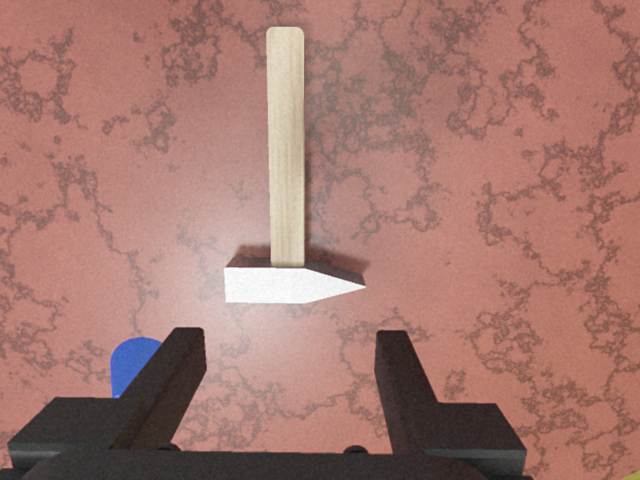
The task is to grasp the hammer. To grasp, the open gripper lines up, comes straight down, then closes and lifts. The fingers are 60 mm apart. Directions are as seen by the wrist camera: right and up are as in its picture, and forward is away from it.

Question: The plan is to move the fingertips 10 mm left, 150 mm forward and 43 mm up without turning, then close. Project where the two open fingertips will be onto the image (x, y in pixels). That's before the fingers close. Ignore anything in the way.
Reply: [253, 235] and [332, 236]

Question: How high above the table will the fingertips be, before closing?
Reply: 9 mm

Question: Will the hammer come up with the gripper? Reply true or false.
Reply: true
